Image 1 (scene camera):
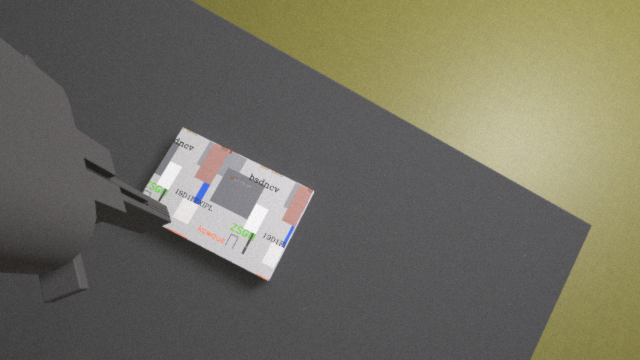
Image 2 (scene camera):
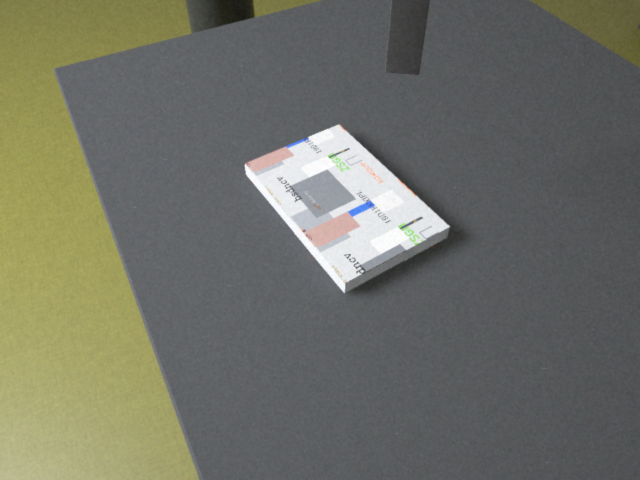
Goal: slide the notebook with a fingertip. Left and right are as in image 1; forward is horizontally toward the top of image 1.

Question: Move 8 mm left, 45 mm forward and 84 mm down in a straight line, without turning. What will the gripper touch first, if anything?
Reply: Nothing
